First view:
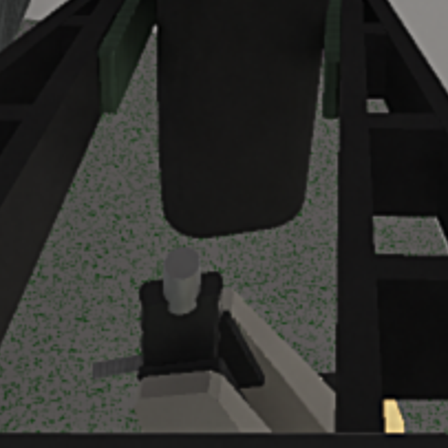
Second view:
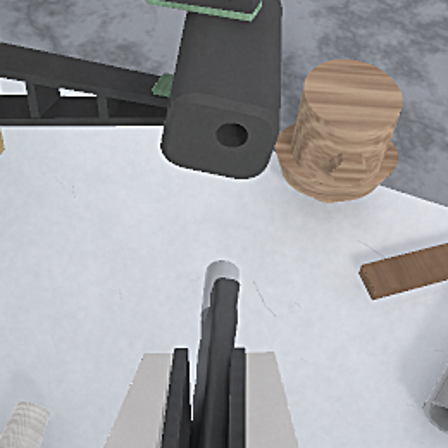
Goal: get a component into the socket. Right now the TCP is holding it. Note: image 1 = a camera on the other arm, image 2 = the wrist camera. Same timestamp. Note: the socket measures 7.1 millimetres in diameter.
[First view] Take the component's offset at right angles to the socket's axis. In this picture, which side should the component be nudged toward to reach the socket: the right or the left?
It should be nudged toward the right.
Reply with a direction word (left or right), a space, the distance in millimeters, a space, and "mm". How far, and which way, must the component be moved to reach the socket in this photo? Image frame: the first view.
right 10.3 mm
